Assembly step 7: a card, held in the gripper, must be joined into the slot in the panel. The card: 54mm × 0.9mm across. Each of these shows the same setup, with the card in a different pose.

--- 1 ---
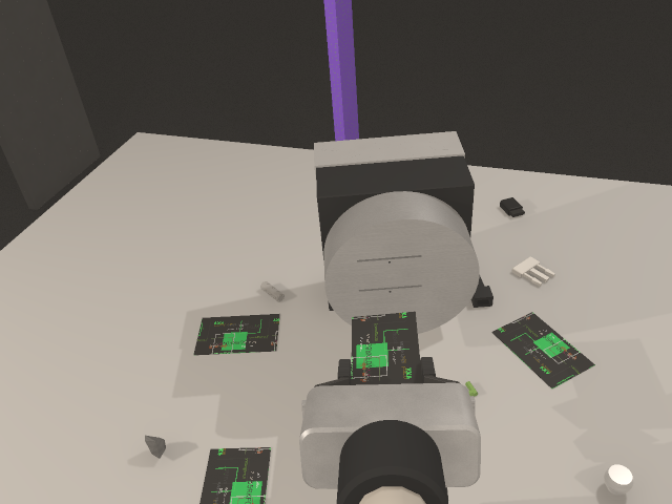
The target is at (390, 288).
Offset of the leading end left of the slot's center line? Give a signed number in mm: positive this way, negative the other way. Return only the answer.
9
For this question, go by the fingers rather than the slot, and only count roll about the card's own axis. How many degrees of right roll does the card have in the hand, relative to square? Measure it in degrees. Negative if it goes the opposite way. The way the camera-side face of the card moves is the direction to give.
-5
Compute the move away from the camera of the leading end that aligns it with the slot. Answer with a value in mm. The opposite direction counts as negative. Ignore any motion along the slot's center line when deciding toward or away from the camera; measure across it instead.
-3
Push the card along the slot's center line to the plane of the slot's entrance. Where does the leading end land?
(380, 292)

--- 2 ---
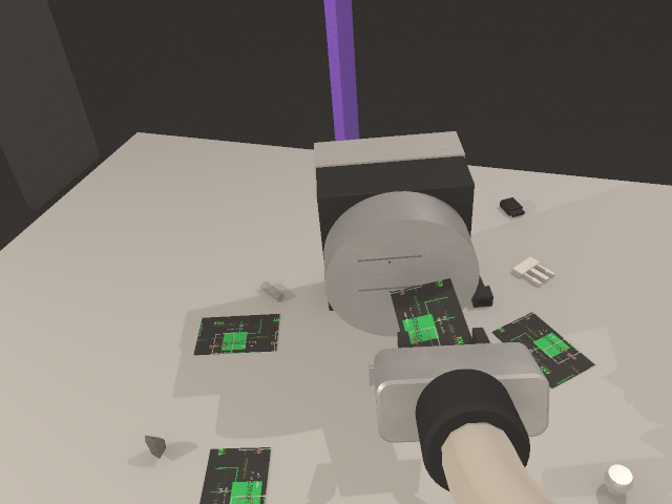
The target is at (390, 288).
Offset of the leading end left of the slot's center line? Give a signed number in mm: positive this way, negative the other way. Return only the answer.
-26
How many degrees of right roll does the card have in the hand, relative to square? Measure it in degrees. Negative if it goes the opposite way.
-7
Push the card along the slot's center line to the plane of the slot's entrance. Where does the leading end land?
(419, 283)
